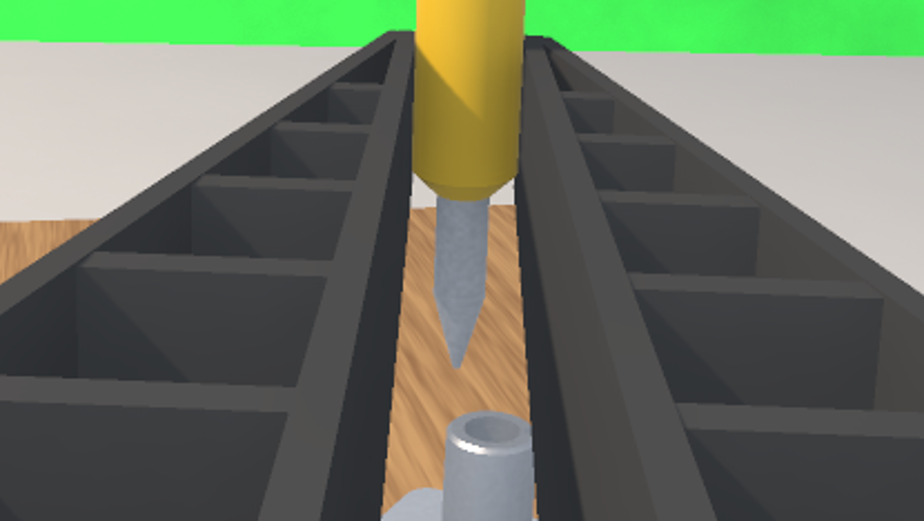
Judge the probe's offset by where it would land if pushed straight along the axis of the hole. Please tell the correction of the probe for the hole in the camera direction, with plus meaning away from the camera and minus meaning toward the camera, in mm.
+2.9 mm

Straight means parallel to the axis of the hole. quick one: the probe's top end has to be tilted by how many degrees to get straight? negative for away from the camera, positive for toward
-4°

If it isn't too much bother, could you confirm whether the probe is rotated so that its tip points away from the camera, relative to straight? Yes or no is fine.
Yes

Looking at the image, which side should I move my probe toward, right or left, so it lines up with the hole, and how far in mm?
Right, 3.6 mm
